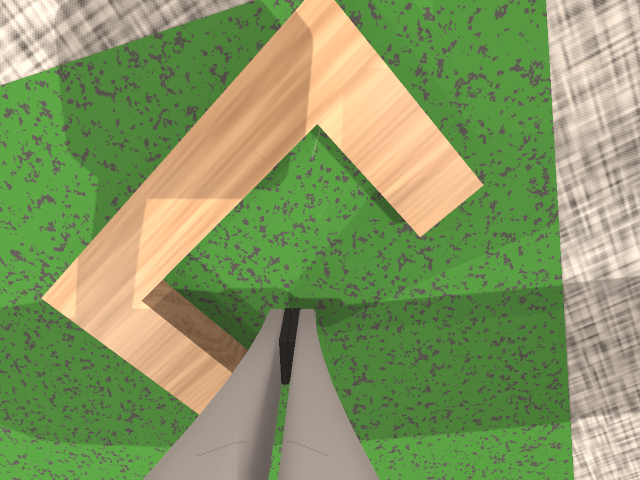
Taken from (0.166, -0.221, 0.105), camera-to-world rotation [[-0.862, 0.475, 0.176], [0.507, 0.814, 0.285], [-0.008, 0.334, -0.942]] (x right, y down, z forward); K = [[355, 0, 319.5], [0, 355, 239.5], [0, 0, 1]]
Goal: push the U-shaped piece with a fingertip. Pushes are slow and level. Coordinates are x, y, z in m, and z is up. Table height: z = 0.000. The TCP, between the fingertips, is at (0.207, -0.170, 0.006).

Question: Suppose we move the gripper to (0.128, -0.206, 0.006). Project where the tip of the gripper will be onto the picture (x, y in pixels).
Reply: (481, 91)

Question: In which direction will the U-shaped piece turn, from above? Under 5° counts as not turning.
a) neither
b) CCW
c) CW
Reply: b
